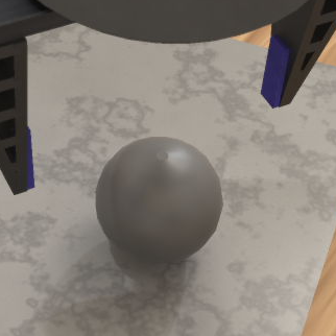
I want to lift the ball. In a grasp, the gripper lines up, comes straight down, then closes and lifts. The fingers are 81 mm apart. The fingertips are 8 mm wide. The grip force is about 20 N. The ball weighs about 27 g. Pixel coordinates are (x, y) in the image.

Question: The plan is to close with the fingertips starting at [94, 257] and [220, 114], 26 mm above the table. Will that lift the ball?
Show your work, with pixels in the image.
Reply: Way in: clear.
The fingers overlap it by 18 mm from their tips.
Width at the pads: 41 mm
Once gripped, the pads press on it about 10° from head-on.
Weight: about 27 g
Center of mass: [158, 200], 2 mm horizontally from the middle of where it's gripped
The pads can hold that.
Answer: Yes
